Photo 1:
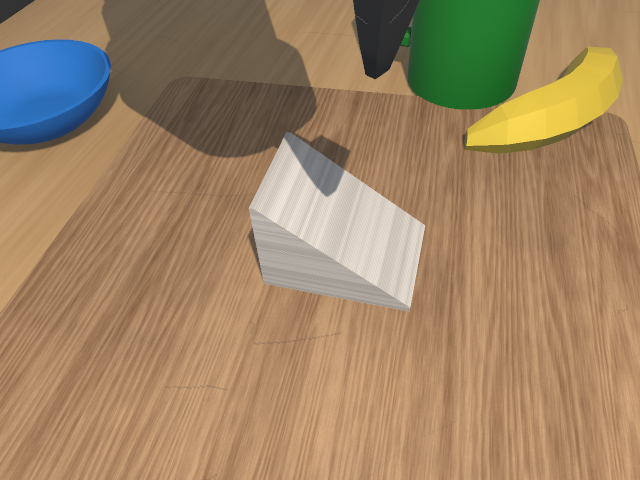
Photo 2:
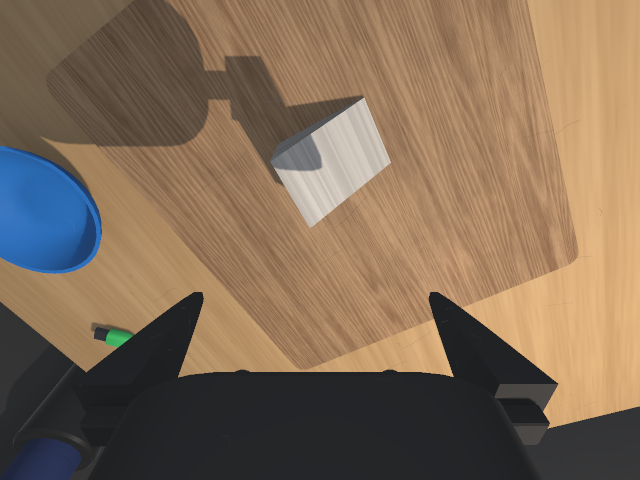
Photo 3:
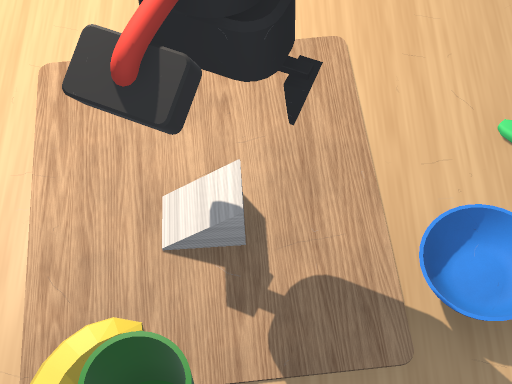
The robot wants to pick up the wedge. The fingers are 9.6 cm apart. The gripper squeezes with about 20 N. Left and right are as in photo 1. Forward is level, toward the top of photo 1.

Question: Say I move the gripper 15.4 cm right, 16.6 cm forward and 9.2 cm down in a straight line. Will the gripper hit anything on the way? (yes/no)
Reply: yes
